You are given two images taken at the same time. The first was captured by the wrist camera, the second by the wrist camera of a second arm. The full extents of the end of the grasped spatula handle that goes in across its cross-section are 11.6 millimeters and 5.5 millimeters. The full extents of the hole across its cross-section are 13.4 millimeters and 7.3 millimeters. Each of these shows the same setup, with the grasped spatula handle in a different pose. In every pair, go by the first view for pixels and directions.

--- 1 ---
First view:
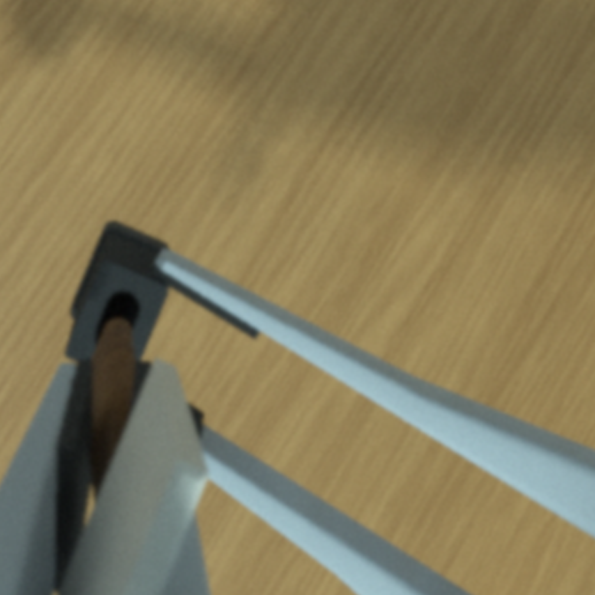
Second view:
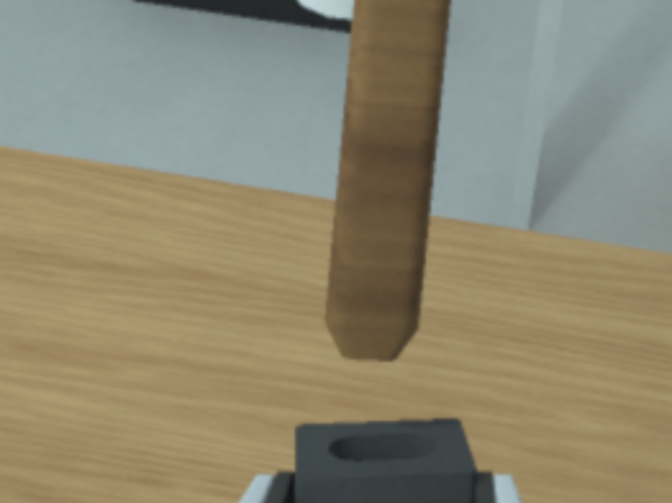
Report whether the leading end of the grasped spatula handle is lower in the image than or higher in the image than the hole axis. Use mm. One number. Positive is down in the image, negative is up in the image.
1.6
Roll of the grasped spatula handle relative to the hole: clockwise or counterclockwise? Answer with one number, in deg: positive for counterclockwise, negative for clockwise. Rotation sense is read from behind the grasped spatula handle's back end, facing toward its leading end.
-1
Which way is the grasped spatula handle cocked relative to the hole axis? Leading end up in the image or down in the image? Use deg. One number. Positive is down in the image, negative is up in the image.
5
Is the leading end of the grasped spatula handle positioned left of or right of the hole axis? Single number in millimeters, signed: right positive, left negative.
-0.8

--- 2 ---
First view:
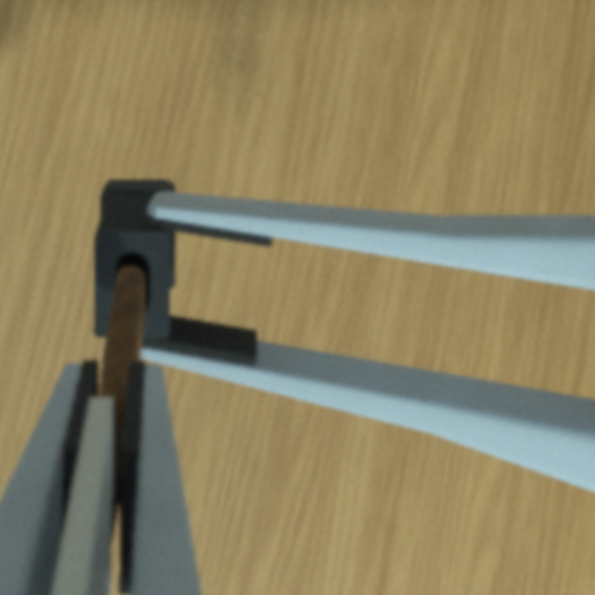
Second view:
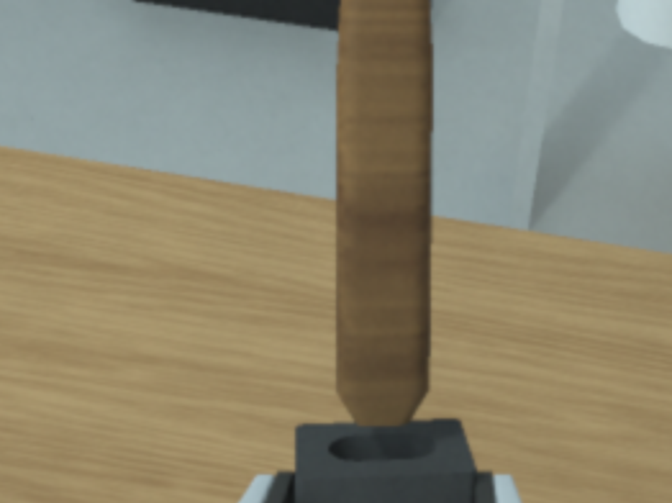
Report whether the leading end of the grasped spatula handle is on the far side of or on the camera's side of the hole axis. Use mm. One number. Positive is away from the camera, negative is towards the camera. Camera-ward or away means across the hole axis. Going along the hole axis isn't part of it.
0.0
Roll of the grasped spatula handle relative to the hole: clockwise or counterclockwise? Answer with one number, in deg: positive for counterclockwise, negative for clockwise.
0
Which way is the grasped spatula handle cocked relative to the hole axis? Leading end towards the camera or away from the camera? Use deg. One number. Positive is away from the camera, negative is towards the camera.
0
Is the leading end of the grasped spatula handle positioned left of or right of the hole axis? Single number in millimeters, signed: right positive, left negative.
0.0

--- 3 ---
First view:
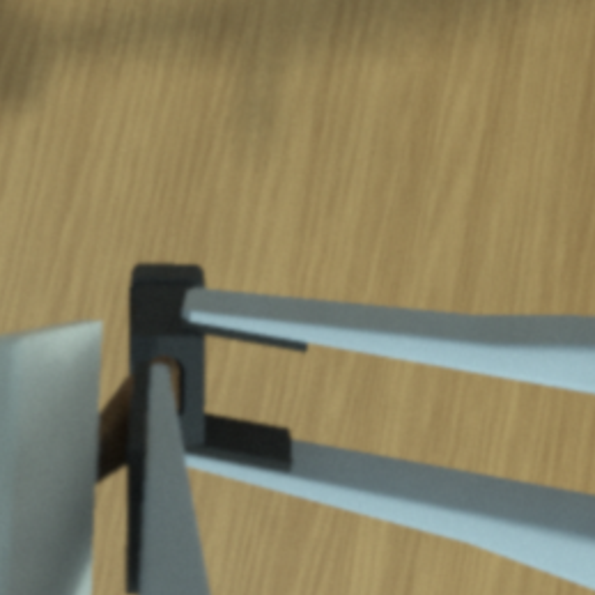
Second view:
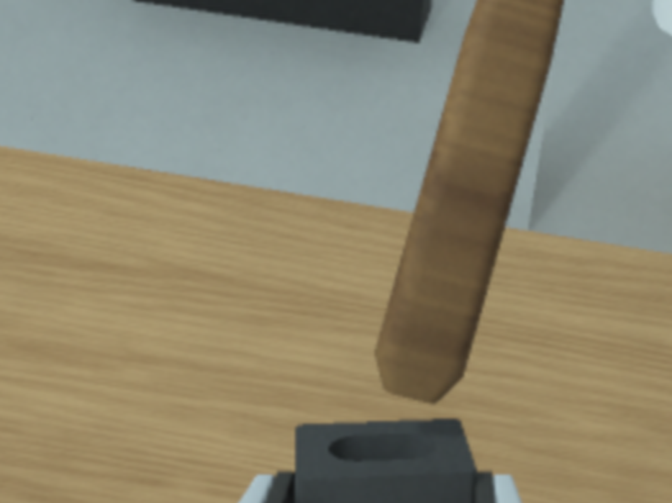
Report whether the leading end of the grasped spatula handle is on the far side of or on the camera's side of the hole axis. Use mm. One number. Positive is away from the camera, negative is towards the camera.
-3.4
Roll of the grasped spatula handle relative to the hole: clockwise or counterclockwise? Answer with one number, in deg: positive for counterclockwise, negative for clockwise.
0
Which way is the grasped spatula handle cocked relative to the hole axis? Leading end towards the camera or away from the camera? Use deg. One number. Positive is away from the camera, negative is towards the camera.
16
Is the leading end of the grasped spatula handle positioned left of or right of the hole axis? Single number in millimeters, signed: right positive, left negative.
-0.2

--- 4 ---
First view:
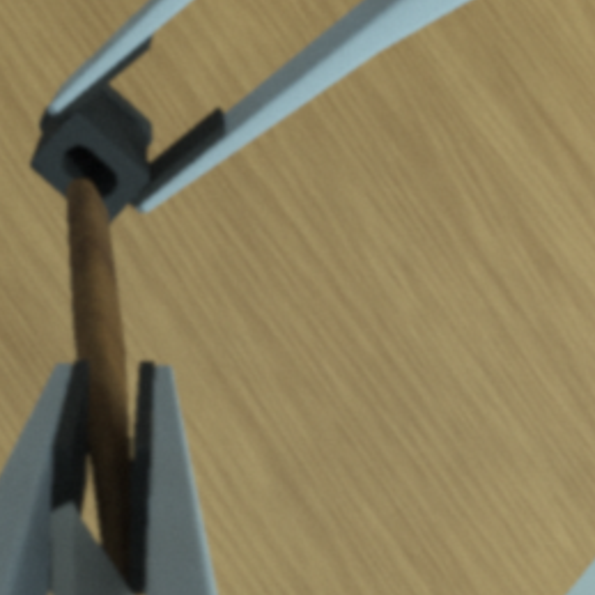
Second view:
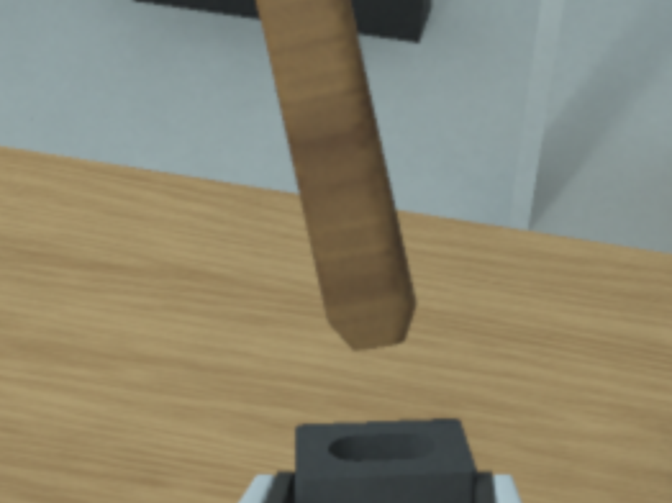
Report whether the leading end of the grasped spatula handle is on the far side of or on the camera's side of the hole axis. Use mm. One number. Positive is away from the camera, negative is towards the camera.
0.9
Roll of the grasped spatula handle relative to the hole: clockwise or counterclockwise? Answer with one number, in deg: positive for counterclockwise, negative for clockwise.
-21
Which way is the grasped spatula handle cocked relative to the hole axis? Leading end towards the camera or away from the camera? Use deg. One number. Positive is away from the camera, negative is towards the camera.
-12

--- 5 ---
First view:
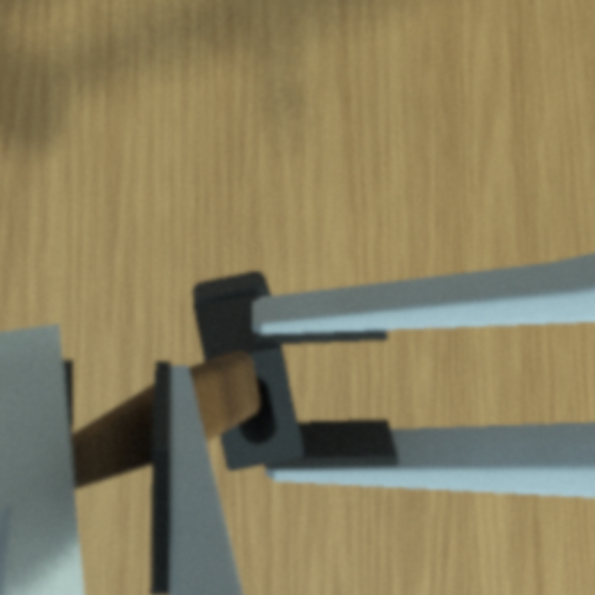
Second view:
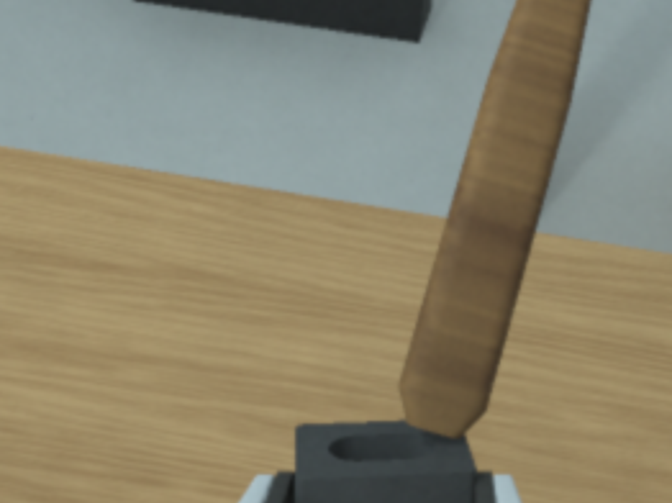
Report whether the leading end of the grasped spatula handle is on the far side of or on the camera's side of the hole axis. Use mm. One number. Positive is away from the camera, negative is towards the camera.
-6.3
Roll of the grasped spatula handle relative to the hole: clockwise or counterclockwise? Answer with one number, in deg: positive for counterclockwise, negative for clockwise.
-1
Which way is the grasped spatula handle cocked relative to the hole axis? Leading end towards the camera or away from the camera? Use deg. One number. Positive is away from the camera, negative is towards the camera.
18
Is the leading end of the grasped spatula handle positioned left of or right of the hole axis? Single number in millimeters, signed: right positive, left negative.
-0.4
